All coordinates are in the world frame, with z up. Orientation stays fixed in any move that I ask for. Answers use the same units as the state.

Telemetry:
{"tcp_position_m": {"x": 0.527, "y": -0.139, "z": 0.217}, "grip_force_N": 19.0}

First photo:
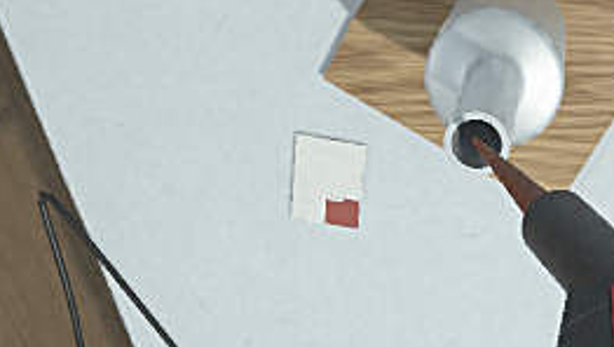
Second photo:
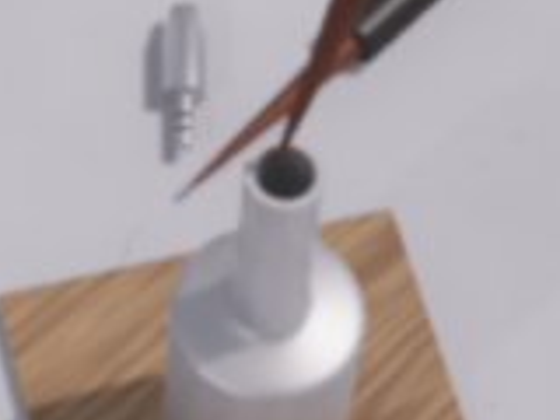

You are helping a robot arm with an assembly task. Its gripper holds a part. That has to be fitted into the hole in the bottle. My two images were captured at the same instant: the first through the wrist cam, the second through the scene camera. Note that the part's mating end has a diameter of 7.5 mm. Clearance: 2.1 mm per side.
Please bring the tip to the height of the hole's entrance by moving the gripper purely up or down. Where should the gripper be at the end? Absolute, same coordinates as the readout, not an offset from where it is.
{"x": 0.527, "y": -0.139, "z": 0.214}
